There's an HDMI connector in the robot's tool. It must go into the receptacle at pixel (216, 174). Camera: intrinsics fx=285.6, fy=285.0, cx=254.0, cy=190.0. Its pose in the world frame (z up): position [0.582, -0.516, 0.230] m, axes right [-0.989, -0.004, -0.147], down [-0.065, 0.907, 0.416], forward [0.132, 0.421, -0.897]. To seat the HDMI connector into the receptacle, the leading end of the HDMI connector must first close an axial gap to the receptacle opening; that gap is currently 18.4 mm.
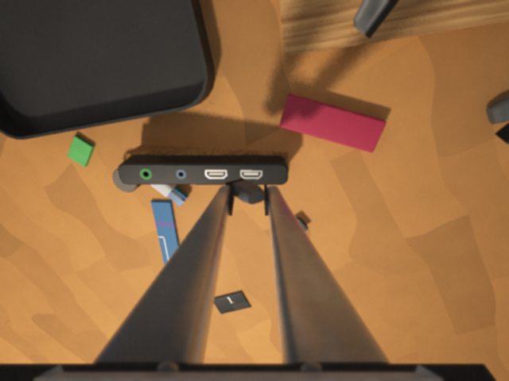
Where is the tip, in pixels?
[234, 183]

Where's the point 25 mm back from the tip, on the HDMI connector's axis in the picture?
[253, 195]

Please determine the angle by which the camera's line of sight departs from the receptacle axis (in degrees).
22.9°

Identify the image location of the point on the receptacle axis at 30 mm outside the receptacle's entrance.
[210, 191]

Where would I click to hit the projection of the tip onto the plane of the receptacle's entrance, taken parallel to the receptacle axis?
[235, 173]

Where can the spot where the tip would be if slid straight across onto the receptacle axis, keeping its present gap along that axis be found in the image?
[212, 184]

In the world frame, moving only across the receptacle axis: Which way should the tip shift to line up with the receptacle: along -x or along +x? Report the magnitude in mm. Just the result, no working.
+x, 15 mm

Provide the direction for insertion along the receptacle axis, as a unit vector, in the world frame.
[0.15, 0.00, -0.99]

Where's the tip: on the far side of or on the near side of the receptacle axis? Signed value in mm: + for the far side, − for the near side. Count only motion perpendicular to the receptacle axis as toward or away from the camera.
-5

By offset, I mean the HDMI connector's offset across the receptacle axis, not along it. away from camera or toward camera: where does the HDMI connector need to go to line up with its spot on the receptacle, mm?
away from camera, 5 mm

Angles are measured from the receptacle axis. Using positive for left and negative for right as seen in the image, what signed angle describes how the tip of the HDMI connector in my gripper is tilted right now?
31.4°

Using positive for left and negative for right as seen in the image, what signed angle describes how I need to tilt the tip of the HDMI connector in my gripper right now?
-31.4°

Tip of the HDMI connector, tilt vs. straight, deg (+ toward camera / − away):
-11.0°

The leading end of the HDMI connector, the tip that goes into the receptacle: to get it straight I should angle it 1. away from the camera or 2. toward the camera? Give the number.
2

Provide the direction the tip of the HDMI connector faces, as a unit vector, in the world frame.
[0.66, 0.02, -0.75]
